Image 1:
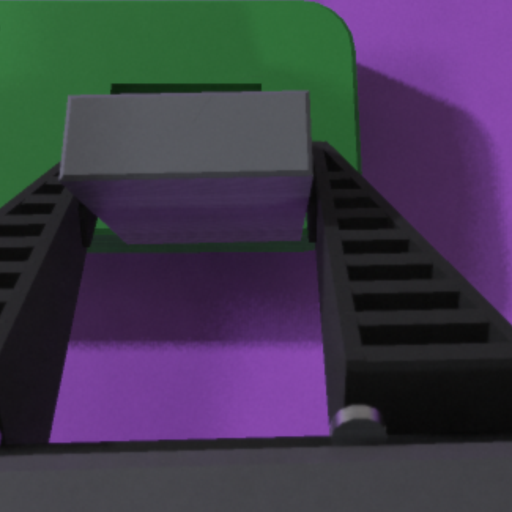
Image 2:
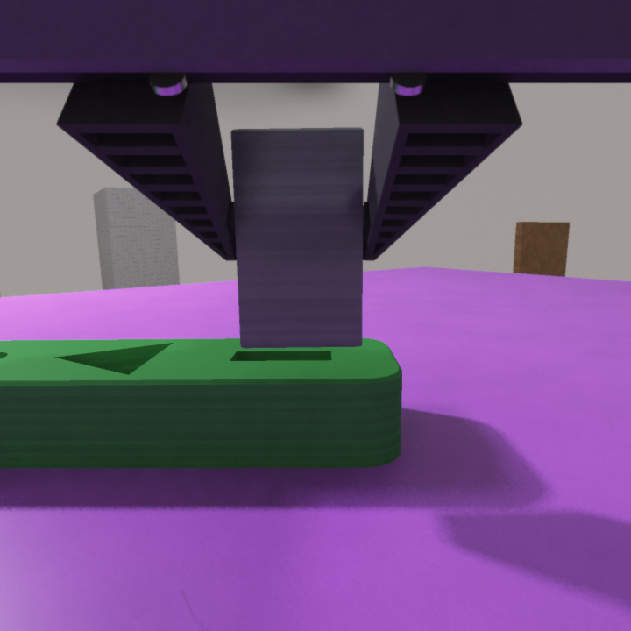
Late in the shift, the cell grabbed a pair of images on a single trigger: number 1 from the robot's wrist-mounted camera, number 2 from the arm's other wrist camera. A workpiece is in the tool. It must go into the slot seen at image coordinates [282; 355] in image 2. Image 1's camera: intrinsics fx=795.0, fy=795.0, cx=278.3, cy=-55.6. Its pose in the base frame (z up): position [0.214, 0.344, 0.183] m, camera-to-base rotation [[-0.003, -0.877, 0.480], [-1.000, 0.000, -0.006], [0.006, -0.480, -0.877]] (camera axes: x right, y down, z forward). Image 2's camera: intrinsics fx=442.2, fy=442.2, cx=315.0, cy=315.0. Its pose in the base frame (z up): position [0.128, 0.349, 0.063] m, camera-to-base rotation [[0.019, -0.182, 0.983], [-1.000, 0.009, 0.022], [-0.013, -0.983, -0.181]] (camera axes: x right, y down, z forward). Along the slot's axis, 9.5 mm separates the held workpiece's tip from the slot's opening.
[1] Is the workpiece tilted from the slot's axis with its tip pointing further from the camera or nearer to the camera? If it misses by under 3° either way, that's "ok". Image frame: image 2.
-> ok
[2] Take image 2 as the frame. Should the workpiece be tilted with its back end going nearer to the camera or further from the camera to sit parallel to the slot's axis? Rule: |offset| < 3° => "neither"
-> neither
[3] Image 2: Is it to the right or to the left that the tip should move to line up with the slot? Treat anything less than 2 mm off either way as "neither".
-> left
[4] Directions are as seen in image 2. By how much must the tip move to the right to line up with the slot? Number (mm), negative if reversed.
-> -5.7
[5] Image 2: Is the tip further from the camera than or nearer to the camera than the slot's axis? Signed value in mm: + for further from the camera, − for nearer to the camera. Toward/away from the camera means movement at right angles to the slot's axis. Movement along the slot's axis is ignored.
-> -22.2
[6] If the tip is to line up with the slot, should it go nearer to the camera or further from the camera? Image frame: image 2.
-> further
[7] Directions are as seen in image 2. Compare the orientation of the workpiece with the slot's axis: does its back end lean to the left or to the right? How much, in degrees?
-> 0.0°
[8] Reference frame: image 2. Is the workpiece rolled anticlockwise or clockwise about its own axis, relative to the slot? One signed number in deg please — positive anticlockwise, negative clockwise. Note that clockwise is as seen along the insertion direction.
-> +1.1
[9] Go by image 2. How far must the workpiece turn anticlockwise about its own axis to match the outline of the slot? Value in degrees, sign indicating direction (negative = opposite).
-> -1.1
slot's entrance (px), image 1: [185, 110]
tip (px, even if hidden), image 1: [214, 211]
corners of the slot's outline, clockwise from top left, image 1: [111, 83], [261, 83], [261, 137], [105, 137]
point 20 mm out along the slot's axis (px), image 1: [174, 77]
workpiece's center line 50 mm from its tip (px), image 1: [188, 137]
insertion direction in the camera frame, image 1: [-0.01, 0.48, 0.88]
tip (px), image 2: [302, 342]
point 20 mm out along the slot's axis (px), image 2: [280, 292]
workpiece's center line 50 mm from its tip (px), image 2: [298, 142]
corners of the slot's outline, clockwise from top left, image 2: [236, 351], [331, 350], [331, 360], [229, 361]
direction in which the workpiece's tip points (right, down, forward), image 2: [0.01, 0.98, 0.18]
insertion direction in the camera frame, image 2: [0.01, 0.98, 0.18]
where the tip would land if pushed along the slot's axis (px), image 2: [302, 377]
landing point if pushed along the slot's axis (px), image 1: [218, 221]
